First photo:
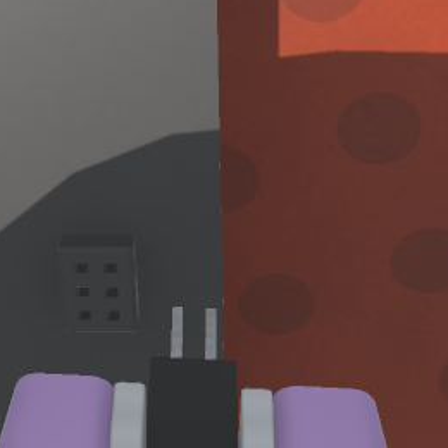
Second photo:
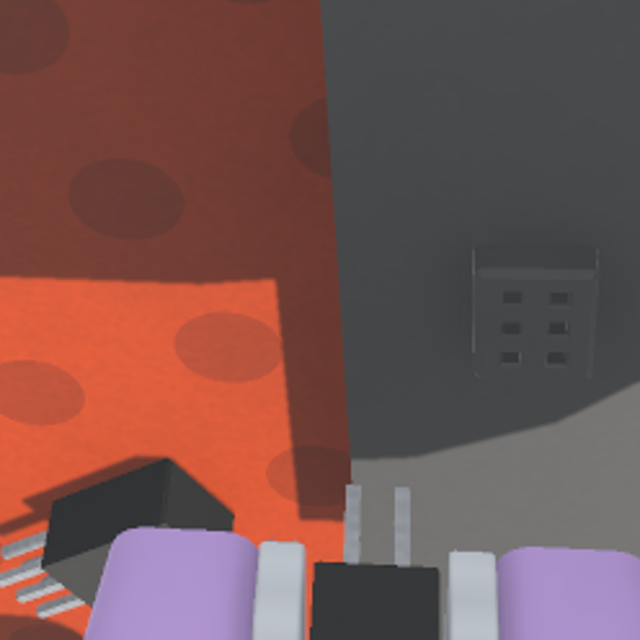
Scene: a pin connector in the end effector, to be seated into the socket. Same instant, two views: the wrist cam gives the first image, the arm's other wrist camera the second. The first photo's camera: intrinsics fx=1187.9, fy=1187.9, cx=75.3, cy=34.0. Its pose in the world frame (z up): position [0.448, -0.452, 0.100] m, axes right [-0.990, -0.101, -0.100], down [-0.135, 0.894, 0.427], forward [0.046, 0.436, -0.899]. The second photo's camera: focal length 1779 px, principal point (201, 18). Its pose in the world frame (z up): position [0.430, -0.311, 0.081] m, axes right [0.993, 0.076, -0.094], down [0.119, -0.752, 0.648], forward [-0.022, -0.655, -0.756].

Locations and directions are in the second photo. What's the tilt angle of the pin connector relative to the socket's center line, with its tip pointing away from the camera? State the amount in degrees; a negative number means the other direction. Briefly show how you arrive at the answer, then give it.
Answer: If it were straight, the pin connector would be seen about 56° from end-on
It's seen about 49° from end-on
Its rear end leans 56 - 49 = 7° towards the camera, so its tip points away from the camera
Final answer: 7
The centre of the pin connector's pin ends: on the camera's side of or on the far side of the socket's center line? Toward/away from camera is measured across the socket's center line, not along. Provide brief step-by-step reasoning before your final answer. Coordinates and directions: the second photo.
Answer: The second photo: tip at (377, 524), socket at (534, 330)
The first photo: tip at (194, 334), socket at (97, 293)
Let g be the gap along the axis, d the offset away from the second photo's camera, and s the offset to the right in the second photo
s ≈ -8.6 mm
In the second photo it looks 9.9 mm out along the axis: 0.77 g + 0.64 d + 0.04 s = 9.9
In the first photo it looks 2.0 mm out along the axis: 0.61 g - 0.78 d + 0.14 s = 2.0
Solving: g = 10.1 mm, d = 3.8 mm
Final answer: Far side
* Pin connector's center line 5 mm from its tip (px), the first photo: (193, 385)
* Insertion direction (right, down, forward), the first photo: [0.10, -0.43, 0.90]
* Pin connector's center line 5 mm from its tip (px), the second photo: (375, 602)
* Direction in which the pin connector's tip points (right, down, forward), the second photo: [0.10, -0.54, 0.83]
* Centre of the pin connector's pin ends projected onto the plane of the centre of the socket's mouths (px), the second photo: (380, 372)
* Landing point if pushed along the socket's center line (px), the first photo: (195, 257)
